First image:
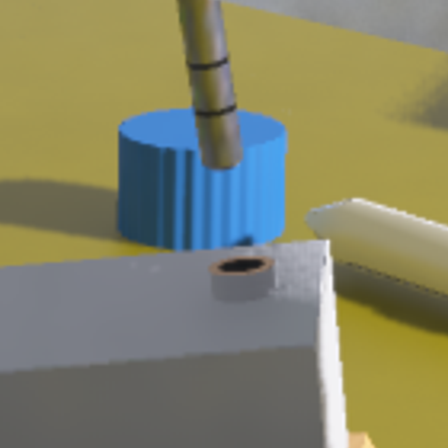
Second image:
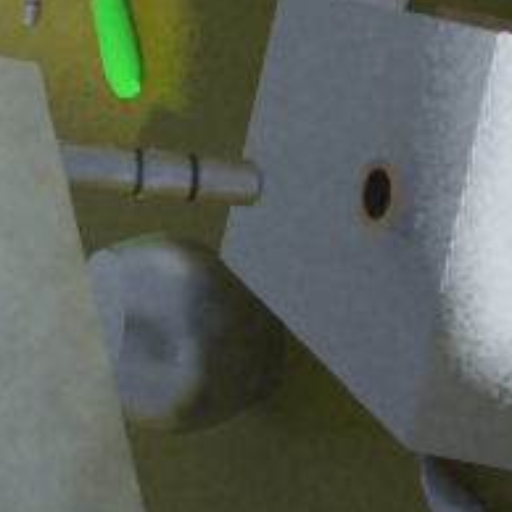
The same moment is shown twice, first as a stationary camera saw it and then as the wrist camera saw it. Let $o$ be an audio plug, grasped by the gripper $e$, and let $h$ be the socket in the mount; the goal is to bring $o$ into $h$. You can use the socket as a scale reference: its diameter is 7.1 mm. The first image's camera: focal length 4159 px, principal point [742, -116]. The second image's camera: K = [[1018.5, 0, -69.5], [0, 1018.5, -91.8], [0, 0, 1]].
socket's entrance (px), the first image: [241, 265]
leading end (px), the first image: [223, 165]
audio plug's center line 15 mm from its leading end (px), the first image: [209, 71]
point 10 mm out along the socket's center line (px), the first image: [235, 201]
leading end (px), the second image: [256, 183]
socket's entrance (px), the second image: [377, 193]
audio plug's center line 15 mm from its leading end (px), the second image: [148, 172]
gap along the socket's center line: 16.4 mm
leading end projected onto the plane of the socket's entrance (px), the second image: [369, 207]
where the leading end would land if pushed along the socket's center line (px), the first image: [233, 270]

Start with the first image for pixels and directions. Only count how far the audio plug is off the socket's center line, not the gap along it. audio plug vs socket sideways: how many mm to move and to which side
1.2 mm, right

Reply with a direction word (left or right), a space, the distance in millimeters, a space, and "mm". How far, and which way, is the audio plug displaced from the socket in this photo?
left 1.2 mm

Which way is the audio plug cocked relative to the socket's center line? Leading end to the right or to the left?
right

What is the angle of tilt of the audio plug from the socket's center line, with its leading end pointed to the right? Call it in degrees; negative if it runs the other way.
+3

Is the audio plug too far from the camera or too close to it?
Too close to the camera, by 2.2 mm.

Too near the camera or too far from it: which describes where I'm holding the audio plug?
Too near the camera.

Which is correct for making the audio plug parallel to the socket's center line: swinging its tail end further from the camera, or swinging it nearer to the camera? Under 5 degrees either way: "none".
further
